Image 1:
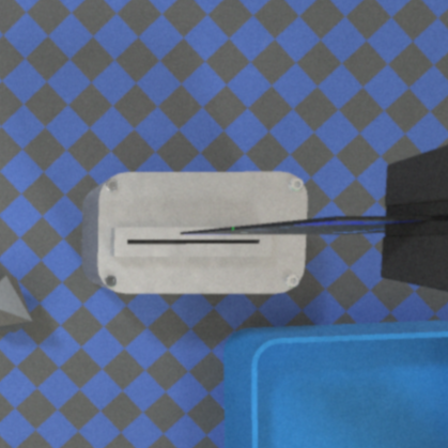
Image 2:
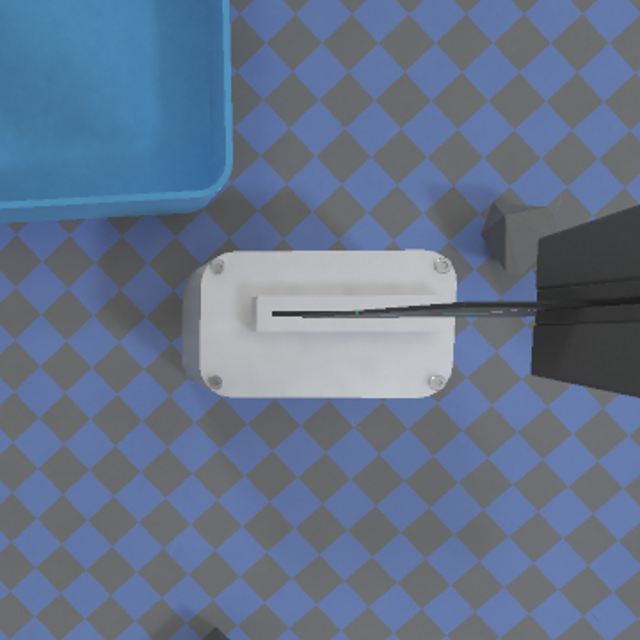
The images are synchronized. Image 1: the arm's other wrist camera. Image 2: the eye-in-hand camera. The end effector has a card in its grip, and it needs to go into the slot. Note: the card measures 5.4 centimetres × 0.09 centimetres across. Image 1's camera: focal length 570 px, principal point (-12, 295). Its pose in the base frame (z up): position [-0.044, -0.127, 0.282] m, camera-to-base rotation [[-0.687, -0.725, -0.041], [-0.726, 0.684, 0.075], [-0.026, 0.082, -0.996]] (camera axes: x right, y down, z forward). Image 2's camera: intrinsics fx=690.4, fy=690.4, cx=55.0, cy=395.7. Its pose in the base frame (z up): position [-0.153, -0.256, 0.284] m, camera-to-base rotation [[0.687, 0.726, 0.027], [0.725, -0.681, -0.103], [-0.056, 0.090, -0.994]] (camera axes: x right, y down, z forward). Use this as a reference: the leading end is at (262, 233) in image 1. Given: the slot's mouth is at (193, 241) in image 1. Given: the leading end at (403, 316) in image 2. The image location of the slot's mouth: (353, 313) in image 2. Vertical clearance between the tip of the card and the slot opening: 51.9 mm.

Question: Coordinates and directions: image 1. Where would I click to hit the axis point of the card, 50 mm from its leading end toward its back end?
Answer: (360, 226)
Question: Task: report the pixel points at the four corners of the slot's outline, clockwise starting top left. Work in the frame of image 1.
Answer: (128, 239), (258, 239), (258, 243), (128, 244)
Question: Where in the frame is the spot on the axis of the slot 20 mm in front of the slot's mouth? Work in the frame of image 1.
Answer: (210, 241)
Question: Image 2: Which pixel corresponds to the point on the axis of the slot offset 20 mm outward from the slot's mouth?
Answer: (376, 311)
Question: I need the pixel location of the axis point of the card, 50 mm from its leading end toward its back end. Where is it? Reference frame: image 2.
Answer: (512, 310)
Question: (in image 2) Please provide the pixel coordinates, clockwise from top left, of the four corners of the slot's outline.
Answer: (273, 311), (434, 310), (434, 316), (273, 316)
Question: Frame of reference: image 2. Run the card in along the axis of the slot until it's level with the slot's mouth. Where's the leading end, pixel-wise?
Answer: (336, 319)
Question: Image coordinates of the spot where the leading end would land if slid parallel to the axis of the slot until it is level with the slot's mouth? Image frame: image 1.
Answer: (206, 236)
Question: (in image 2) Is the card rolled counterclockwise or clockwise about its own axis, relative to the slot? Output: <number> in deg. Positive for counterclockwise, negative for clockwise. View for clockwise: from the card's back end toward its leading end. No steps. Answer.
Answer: 0.0
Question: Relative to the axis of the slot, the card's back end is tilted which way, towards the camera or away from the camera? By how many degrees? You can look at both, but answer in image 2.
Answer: Towards, 0.9 deg
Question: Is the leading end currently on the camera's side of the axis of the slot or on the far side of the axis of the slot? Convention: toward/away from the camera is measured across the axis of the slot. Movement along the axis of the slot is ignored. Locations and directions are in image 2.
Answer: Camera's side
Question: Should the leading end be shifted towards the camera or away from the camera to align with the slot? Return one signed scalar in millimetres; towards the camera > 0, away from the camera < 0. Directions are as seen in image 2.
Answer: -5.6
